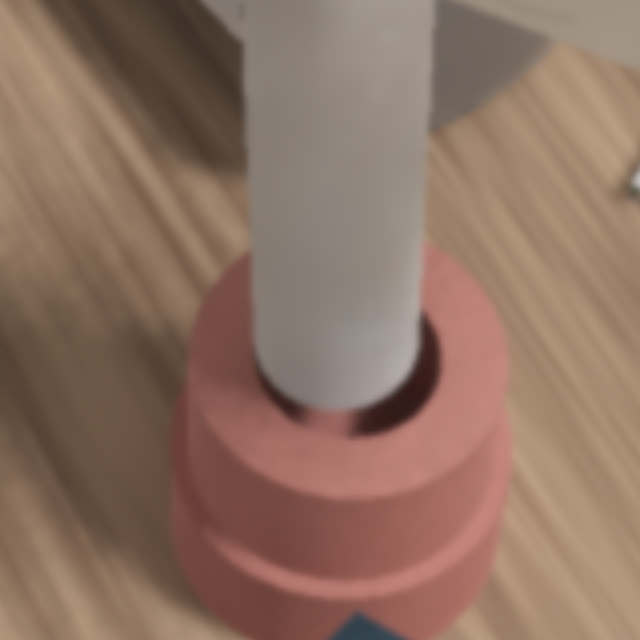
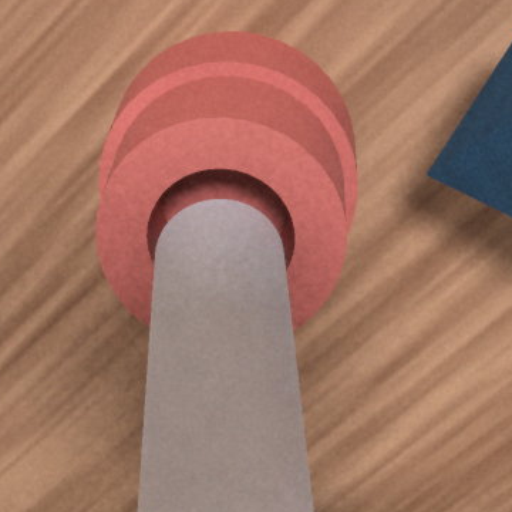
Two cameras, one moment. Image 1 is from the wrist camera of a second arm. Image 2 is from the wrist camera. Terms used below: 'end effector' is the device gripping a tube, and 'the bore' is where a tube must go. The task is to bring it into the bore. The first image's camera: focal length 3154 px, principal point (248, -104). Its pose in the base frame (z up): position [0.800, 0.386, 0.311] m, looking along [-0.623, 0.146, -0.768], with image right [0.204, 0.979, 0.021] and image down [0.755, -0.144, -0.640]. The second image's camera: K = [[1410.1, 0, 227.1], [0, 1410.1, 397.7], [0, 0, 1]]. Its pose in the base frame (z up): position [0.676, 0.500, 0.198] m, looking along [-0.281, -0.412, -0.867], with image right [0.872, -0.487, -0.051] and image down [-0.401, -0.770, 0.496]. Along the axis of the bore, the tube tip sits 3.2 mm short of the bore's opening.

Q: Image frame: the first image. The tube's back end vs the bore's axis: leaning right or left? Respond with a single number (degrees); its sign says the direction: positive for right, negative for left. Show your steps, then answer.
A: Tip at (336, 336)
50 mm back along its center line: (337, 76)
If it were straight, that would be at (358, 51)
The difference has a component of 19.1 px left
At about 10.74 px/mm, that's 19.1 / 10.74 = 1.8 mm
Its back end leans asin(1.8 / 50) = 2° that way, so its tip points right
Answer: -2

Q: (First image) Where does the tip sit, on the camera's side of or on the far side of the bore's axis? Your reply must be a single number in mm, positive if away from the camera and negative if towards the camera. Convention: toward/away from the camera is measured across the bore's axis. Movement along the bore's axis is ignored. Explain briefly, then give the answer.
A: The first image: tip at (336, 336), bore at (348, 356)
The second image: tip at (219, 259), bore at (220, 239)
Let g be the gap along the axis, d the offset away from the first image's camera, and s the offset to the right in the first image
s ≈ -1.5 mm
In the first image it looks 1.9 mm out along the axis: 0.52 g + 0.85 d = 1.9
In the second image it looks 0.2 mm across the axis (right is positive): -0.94 d - 0.34 s = 0.2
Solving: g = 3.1 mm, d = 0.3 mm
Answer: 0.3
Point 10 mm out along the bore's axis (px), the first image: (352, 305)
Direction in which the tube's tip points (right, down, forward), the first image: [0.02, 0.60, 0.80]
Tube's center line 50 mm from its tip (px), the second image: (224, 467)
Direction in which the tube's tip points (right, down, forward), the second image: [-0.01, -0.52, 0.86]
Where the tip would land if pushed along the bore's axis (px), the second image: (220, 249)
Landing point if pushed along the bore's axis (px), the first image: (334, 352)
